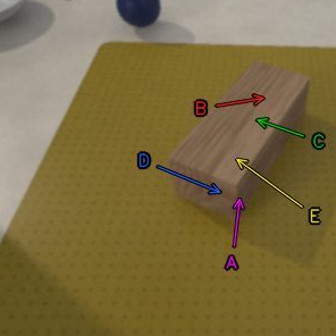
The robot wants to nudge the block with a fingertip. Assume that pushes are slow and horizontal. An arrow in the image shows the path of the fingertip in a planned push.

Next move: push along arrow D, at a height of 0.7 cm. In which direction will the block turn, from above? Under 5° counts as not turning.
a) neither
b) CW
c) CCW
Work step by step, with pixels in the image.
The push goes from [157, 166] to [219, 192].
In the image, it goes mostly right.
The center of mass is at [246, 132]. Projected to the push's height, it's at [247, 144].
The push's line passes below the center of mass.
Pushing right, below the center of mass, turns it counterclockwise.
Answer: c
